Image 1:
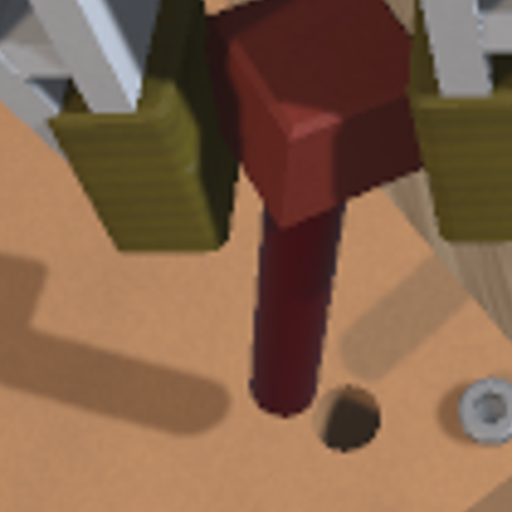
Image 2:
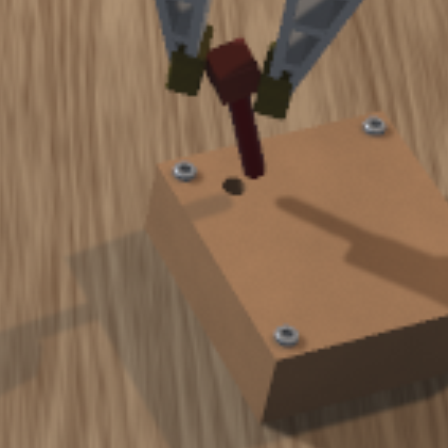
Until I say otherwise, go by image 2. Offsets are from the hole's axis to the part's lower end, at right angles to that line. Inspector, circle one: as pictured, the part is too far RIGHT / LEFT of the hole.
Right
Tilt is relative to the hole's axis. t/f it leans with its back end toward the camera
true
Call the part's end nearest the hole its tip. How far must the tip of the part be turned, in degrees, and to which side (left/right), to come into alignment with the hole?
16 degrees, left
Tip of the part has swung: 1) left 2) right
2
